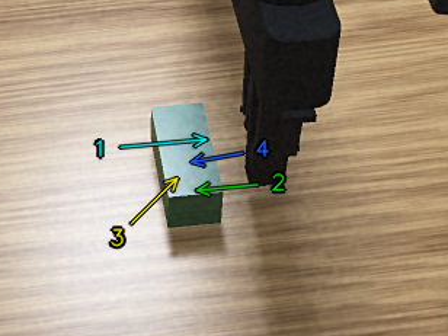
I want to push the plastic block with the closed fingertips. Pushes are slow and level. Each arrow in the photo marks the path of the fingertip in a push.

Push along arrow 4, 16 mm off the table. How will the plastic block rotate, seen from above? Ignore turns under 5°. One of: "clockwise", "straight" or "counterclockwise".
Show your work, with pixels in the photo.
The push goes from (243, 153) to (191, 162).
In the photo, it goes mostly left.
The center of mass is at (185, 163).
The push's line passes through the center of mass.
Pushing left, through the center of mass, slides it with almost no turn.
Answer: straight
